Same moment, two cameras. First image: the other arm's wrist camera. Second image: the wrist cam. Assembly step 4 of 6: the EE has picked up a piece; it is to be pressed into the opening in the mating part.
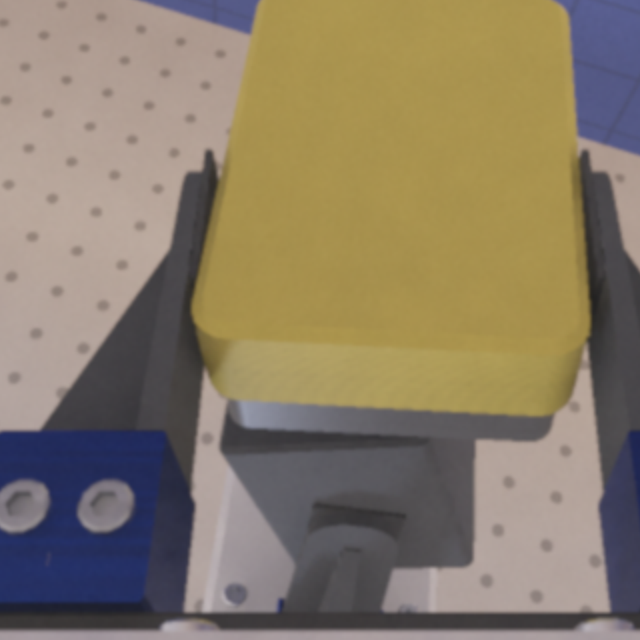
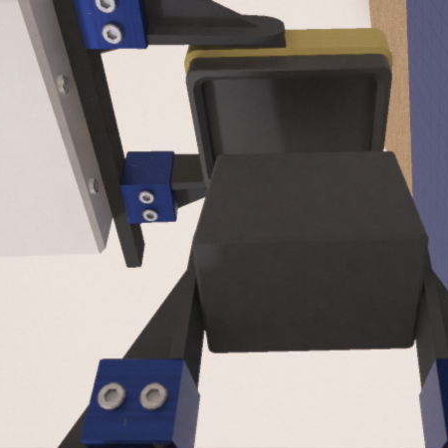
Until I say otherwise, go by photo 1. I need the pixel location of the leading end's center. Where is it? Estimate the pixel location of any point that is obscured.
[336, 310]
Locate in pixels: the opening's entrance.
[401, 255]
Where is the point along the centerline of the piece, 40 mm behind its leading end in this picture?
[387, 433]
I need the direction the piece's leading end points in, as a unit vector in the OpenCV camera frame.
[-0.20, -0.64, -0.75]
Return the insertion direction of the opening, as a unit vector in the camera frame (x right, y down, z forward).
[0.00, -0.63, -0.77]
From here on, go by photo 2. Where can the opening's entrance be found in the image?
[291, 134]
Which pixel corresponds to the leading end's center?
[306, 203]
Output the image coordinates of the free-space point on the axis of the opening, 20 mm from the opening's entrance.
[291, 173]
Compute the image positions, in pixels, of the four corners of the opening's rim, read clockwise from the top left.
[198, 83], [379, 79], [369, 177], [214, 181]
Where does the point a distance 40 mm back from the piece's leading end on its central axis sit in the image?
[310, 286]
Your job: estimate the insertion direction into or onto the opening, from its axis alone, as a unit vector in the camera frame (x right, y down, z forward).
[-0.03, -0.72, 0.69]
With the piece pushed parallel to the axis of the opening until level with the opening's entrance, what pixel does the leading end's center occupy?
[304, 162]
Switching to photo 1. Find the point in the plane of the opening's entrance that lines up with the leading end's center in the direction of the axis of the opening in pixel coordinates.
[330, 229]
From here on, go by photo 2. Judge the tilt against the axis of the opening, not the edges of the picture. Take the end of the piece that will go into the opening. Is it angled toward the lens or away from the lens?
Away from the lens
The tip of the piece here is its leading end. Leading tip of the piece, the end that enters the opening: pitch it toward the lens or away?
Toward the lens
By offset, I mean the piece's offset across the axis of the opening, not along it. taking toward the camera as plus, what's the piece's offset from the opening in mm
-10.6 mm
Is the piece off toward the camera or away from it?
away
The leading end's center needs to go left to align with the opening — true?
Yes
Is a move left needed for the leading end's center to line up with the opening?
Yes
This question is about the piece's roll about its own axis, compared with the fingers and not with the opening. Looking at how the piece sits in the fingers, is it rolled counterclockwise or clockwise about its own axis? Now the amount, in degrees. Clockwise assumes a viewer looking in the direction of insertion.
Counterclockwise, 1 deg
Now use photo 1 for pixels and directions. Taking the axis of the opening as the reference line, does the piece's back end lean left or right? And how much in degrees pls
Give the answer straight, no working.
Right, 12 deg
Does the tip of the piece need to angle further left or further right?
Further right
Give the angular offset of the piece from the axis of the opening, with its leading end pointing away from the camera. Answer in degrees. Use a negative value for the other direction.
2
